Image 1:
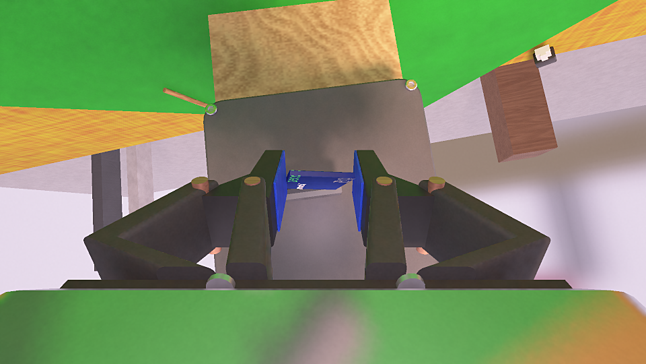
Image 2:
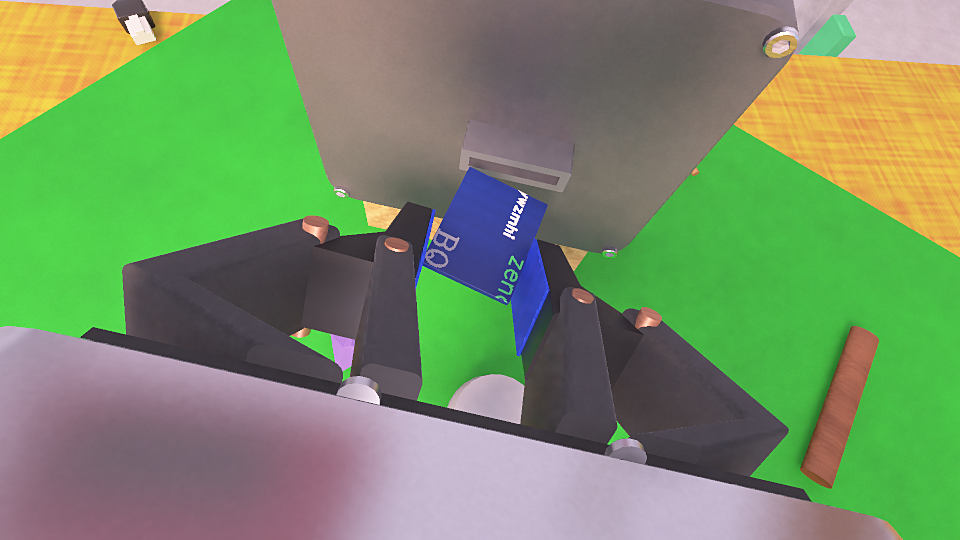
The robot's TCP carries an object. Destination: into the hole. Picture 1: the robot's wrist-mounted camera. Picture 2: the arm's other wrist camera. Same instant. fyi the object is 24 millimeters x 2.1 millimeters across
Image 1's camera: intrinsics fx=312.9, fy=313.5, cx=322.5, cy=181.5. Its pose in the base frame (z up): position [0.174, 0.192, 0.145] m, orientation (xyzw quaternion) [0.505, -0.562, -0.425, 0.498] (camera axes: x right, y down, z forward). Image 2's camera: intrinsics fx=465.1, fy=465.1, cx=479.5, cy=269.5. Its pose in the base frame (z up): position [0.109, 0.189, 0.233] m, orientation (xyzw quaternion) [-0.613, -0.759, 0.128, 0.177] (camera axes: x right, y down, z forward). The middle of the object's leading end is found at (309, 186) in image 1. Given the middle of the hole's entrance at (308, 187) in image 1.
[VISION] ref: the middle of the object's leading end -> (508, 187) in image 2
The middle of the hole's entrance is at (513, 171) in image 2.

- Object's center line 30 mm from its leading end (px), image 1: (322, 175)
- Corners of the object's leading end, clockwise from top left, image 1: (283, 183), (335, 185), (335, 189), (283, 188)
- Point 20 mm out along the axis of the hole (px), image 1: (306, 181)
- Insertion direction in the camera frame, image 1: [-0.01, 0.14, 0.99]
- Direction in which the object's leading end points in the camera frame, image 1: [-0.19, 0.16, 0.97]
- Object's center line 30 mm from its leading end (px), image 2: (467, 277)
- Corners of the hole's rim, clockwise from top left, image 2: (469, 156), (559, 177), (556, 185), (468, 165)
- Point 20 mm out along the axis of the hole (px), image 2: (502, 231)
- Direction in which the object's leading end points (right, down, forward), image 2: [0.36, -0.83, 0.43]
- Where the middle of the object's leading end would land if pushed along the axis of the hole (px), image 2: (511, 169)
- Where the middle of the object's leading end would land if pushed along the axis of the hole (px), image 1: (310, 188)

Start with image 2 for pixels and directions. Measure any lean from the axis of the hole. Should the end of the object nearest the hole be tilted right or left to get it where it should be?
left

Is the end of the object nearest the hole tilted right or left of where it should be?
right

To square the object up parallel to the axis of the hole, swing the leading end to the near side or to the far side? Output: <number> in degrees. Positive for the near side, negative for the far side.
1

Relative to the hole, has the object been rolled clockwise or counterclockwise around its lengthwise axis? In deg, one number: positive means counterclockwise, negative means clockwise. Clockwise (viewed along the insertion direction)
-8

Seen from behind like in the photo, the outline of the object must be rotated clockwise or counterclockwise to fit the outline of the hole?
counterclockwise

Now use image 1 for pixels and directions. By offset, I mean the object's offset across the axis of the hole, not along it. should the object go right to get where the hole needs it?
no
